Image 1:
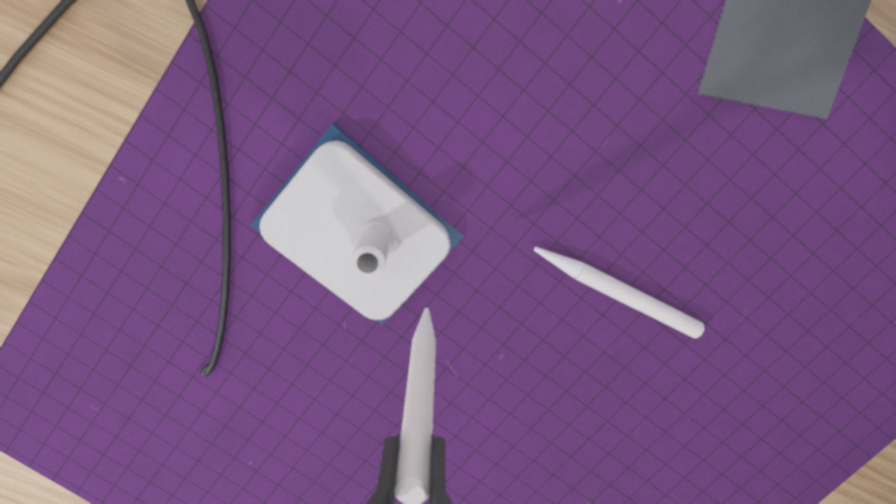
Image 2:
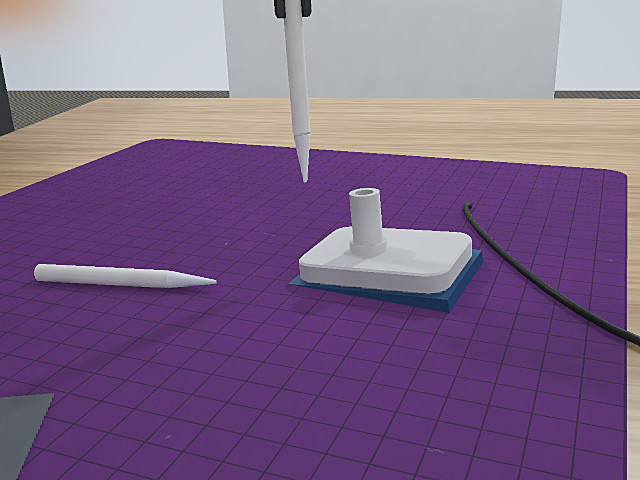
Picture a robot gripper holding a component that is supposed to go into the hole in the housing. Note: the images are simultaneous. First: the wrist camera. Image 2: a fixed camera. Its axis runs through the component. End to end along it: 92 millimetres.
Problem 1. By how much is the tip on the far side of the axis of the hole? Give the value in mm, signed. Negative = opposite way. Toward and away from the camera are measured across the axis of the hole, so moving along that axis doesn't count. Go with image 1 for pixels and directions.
+15

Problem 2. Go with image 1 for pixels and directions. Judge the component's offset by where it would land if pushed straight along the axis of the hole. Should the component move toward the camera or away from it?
toward

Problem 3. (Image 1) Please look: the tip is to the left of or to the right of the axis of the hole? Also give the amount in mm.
right, 26 mm

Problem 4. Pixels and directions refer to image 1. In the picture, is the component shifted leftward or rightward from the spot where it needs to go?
It's shifted rightward.

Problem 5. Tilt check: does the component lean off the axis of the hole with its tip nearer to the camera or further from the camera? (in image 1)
nearer
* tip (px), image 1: [426, 309]
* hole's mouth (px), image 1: [367, 263]
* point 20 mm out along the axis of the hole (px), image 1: [362, 282]
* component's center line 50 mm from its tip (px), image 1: [420, 386]
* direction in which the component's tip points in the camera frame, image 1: [0.00, -0.38, 0.93]
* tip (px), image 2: [305, 181]
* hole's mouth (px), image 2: [364, 192]
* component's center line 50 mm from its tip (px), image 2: [297, 76]
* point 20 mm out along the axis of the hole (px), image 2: [360, 150]
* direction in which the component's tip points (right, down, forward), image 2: [0.07, 0.96, 0.26]
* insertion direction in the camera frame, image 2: [0.10, 0.94, 0.33]
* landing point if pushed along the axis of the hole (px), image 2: [306, 191]
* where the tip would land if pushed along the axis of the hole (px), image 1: [426, 304]
